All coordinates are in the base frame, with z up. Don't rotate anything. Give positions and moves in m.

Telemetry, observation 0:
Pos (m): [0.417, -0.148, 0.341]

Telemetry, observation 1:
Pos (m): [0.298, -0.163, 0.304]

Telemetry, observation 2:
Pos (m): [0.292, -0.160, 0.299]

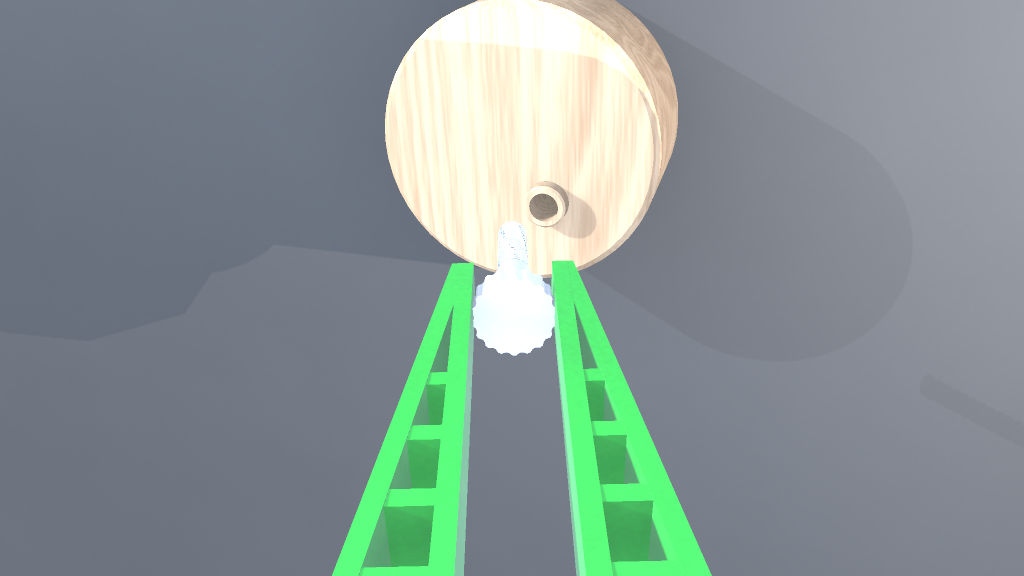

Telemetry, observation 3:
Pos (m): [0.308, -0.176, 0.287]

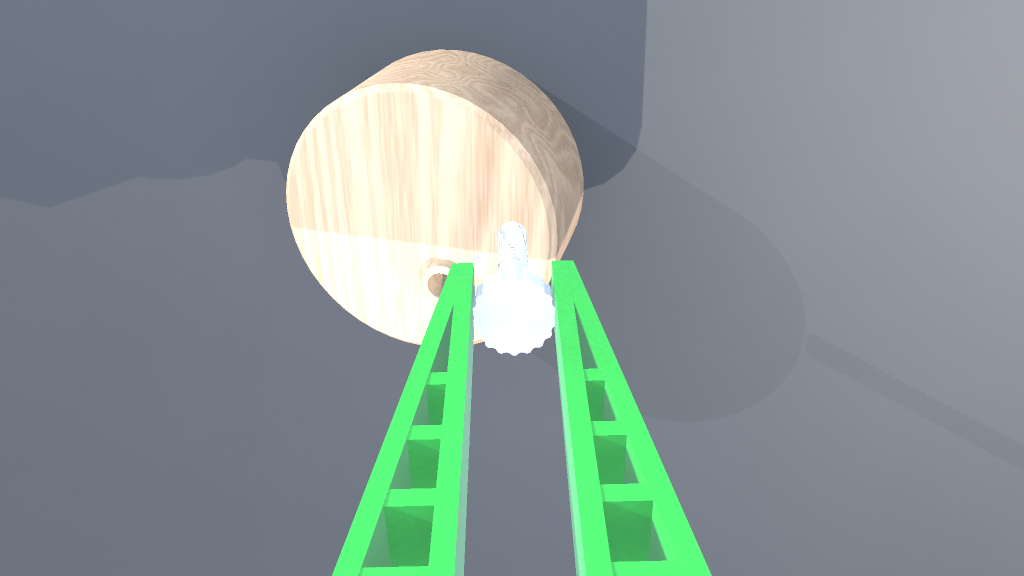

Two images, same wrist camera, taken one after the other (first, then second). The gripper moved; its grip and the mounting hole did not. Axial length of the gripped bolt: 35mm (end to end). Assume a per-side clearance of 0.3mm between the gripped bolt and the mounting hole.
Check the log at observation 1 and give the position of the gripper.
[0.298, -0.163, 0.304]

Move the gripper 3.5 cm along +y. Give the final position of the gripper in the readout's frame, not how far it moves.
[0.308, -0.141, 0.287]
